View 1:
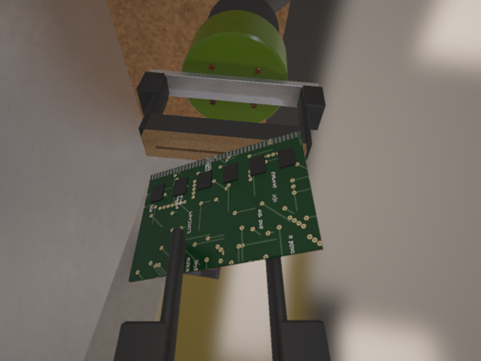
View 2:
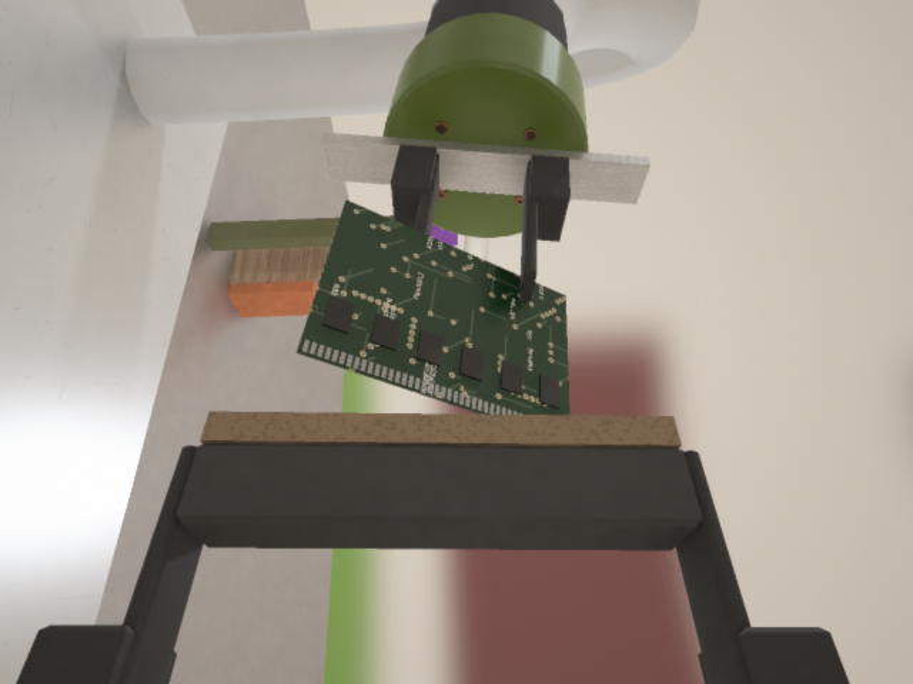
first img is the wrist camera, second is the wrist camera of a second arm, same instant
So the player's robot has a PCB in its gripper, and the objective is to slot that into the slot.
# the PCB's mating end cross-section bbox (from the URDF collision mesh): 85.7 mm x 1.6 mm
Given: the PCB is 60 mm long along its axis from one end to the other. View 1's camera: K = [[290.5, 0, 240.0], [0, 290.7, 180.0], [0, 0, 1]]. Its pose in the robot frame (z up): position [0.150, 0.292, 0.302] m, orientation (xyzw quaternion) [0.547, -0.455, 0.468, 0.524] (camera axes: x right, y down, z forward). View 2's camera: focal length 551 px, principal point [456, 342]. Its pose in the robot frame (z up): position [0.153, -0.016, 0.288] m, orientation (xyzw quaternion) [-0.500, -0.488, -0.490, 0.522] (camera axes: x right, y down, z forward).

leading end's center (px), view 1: [219, 155]
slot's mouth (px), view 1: [223, 153]
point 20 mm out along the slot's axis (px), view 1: [219, 178]
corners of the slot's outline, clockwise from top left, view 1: [157, 146], [290, 158], [289, 161], [157, 149]
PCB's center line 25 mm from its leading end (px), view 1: [218, 194]
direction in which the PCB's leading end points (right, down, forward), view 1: [-0.02, -0.80, 0.60]
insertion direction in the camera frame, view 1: [0.08, -0.77, 0.63]
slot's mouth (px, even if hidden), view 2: [443, 432]
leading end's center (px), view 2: [444, 401]
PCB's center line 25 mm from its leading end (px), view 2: [453, 331]
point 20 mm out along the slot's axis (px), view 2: [444, 362]
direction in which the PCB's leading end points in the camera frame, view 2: [-0.09, 0.80, -0.59]
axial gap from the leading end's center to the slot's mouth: 22 mm
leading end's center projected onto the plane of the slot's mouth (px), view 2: [443, 472]
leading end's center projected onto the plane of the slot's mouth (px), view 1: [224, 128]
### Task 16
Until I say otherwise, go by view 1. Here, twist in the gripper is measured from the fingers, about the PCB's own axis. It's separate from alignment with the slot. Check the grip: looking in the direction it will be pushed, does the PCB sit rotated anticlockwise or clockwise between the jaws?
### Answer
It sits rotated anticlockwise between the jaws.
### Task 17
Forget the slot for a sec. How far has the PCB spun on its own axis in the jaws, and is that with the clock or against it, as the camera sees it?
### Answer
26 degrees against the clock
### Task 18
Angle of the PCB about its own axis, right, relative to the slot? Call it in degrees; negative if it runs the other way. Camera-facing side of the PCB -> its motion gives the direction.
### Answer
-26
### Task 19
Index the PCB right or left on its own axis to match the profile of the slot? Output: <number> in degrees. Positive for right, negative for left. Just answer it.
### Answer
+26
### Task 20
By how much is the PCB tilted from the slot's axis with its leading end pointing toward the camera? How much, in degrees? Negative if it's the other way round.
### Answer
+2
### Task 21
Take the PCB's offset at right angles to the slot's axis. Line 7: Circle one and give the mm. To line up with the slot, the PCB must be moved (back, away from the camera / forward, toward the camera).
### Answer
Back, away from the camera, 21 mm
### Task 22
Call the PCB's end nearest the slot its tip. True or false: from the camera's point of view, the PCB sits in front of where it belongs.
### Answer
True
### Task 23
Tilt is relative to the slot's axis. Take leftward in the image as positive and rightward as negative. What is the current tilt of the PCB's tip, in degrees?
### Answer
6°
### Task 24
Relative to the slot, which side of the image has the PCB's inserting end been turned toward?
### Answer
Left
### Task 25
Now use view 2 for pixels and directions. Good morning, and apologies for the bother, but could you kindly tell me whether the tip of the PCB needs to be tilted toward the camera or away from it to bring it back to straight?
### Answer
Toward
